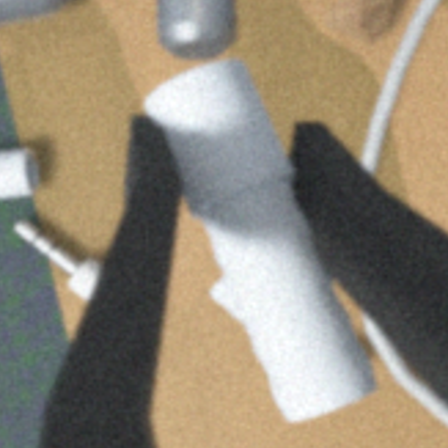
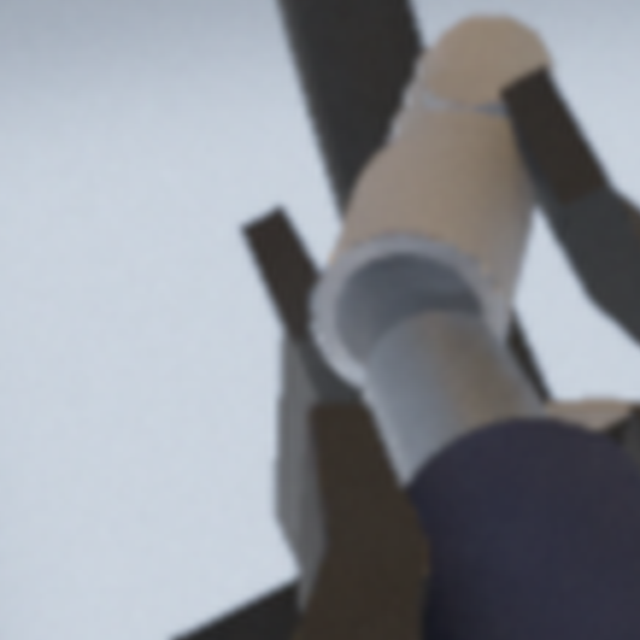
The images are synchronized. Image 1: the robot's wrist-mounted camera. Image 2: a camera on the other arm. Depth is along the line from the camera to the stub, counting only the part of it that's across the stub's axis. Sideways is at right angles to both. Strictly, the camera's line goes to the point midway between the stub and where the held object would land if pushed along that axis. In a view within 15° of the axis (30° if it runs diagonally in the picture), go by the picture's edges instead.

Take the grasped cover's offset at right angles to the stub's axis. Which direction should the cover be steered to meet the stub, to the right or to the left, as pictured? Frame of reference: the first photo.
It should be steered to the right.
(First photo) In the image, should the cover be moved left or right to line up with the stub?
Right
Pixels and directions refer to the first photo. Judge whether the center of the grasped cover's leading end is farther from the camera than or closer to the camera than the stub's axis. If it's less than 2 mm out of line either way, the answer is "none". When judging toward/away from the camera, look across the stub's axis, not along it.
Farther
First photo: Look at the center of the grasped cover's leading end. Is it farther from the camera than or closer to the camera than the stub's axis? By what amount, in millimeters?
Farther, 3.5 mm
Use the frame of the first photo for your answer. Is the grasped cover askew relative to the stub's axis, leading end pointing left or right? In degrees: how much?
Left, 21°
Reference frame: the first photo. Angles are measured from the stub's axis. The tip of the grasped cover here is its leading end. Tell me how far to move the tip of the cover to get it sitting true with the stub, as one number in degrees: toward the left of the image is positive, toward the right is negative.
-21°
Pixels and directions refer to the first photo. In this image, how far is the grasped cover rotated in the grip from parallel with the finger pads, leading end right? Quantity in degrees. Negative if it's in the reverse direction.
-21
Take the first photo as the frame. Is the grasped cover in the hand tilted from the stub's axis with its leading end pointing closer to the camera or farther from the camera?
Closer
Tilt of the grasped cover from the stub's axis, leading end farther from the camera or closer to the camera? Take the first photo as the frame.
Closer
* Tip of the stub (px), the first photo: (197, 50)
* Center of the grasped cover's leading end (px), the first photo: (194, 84)
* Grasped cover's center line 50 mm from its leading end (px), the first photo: (320, 376)
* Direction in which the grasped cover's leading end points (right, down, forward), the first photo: [-0.34, -0.91, 0.25]
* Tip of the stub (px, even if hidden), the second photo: (433, 371)
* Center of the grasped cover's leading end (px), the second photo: (408, 320)
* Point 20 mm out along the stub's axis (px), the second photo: (395, 295)
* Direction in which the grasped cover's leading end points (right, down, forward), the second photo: [-0.30, 0.59, -0.75]
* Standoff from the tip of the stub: 4.5 mm
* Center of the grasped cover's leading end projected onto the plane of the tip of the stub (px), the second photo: (417, 337)
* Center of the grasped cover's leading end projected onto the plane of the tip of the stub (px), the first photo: (193, 58)
